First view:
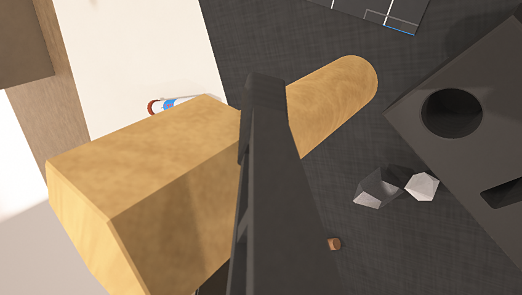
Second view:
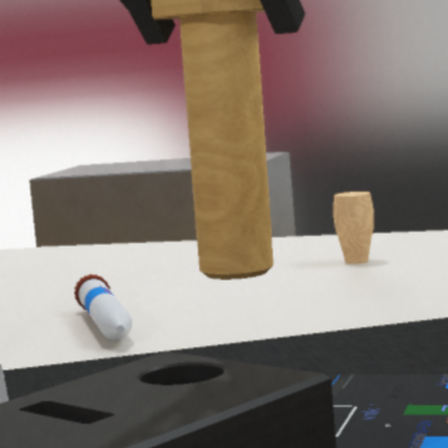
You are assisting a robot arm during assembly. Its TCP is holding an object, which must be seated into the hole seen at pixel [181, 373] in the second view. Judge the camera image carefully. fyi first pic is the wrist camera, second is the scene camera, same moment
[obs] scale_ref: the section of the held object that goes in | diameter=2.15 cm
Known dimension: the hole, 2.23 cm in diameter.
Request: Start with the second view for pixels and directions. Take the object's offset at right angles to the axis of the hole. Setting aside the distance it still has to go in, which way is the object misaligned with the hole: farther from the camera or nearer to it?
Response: Farther
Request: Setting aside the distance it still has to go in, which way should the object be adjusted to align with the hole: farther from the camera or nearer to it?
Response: Nearer
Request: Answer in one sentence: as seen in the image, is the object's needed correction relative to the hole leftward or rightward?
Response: Its needed correction is leftward.
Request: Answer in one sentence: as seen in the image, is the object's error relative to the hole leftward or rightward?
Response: Its error is rightward.
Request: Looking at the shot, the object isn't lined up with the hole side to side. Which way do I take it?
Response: Left
